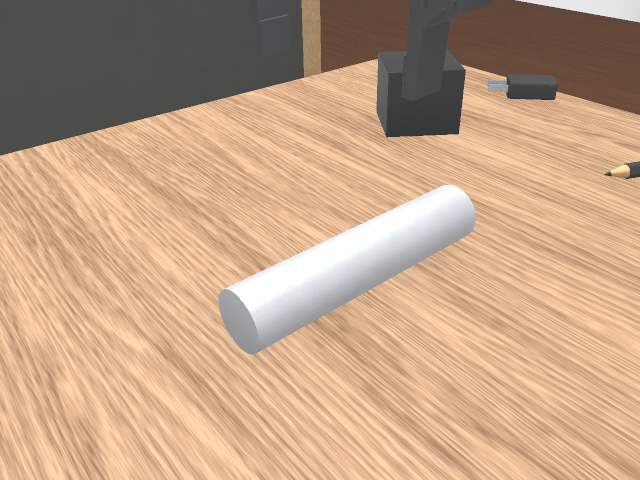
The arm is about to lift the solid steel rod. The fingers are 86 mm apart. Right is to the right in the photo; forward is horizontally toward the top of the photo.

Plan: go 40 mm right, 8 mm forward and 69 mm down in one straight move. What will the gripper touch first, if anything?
Nothing
